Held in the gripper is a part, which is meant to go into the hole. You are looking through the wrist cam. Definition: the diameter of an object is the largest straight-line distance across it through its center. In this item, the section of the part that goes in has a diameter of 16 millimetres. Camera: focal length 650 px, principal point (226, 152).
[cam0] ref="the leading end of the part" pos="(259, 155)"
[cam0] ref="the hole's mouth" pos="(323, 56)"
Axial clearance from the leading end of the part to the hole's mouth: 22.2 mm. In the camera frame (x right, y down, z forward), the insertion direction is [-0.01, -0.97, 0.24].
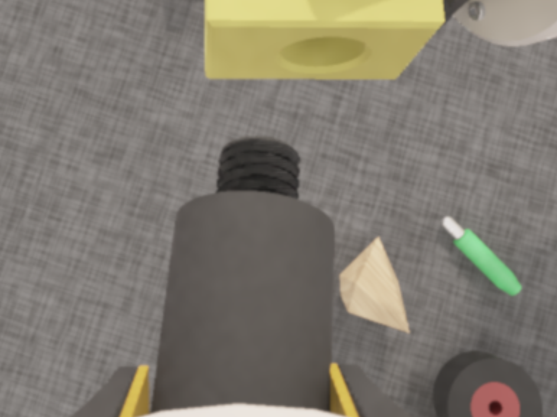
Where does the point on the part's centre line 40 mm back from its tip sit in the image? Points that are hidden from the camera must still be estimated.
(243, 366)
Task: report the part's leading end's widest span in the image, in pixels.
74 px
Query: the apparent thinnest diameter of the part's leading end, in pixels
37 px
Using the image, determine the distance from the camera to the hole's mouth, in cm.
13.9 cm
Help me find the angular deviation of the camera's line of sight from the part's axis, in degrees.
60°
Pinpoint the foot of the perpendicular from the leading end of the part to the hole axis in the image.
(328, 159)
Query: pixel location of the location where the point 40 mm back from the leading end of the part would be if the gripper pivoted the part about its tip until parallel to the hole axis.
(265, 371)
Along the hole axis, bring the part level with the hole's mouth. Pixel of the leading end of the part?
(257, 49)
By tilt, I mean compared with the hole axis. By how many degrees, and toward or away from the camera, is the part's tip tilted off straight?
17 degrees, away from the camera.
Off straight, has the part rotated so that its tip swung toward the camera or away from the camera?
Away from the camera
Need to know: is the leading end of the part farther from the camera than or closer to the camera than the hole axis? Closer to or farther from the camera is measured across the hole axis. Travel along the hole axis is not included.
Closer
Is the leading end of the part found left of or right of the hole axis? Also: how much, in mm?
Left, 13.4 mm
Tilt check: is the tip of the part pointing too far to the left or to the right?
right
